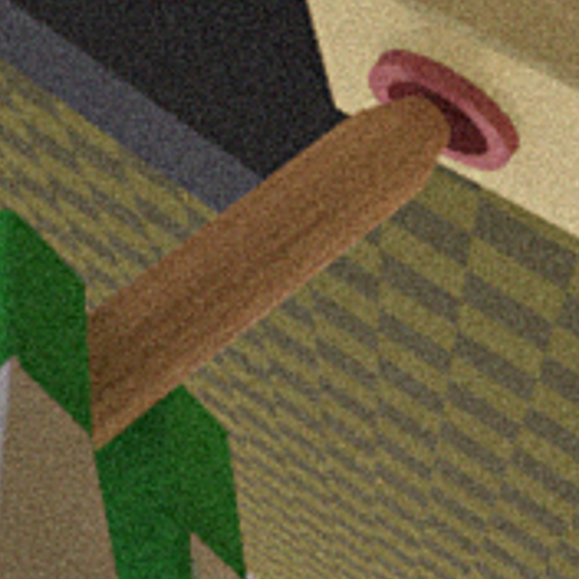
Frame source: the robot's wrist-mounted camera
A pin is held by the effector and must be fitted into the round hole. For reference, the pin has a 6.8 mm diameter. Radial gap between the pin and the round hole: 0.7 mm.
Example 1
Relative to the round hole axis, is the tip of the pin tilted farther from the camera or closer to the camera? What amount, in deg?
farther, 15°
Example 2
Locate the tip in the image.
(426, 121)
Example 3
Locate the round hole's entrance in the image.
(436, 118)
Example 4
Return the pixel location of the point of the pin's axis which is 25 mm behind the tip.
(163, 325)
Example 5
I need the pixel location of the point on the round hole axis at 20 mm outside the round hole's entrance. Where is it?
(273, 348)
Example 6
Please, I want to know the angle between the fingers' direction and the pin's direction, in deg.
51°
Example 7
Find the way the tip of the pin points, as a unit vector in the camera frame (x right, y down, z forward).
[0.75, -0.47, 0.47]
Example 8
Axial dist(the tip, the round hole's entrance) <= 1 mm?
yes
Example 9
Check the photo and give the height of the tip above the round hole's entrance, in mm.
0.8 mm
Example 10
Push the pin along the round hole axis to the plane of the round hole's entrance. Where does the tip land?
(433, 112)
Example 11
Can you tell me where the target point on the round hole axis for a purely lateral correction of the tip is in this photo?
(430, 127)
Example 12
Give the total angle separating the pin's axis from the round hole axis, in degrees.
20°
